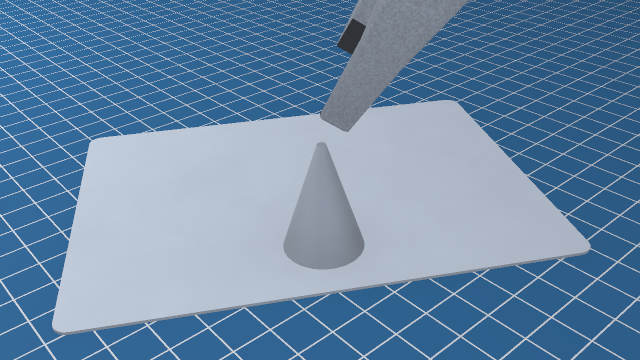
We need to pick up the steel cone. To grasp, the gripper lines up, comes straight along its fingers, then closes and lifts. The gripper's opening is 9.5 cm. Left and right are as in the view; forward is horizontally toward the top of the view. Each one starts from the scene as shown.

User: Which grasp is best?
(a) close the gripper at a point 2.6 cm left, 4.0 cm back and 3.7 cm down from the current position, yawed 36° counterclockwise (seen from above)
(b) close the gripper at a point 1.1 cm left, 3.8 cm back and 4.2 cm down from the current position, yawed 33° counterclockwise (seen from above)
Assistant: (b)

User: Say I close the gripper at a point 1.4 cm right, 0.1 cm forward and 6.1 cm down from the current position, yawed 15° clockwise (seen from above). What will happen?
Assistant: A finger hits the steel cone on the way in.

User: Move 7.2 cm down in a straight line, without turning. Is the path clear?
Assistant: No
